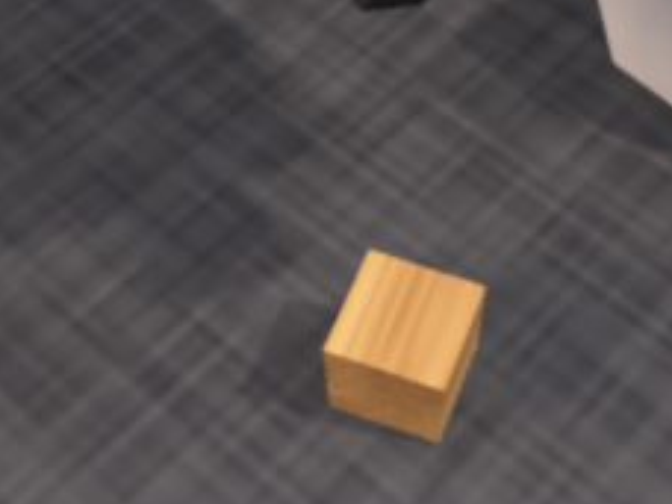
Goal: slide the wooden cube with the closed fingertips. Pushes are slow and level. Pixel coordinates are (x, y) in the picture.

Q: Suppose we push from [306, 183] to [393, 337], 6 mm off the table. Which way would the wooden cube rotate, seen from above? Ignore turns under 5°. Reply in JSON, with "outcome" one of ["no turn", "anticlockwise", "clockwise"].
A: {"outcome": "no turn"}

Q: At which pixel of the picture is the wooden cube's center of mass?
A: [405, 348]

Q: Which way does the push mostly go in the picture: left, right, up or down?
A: down
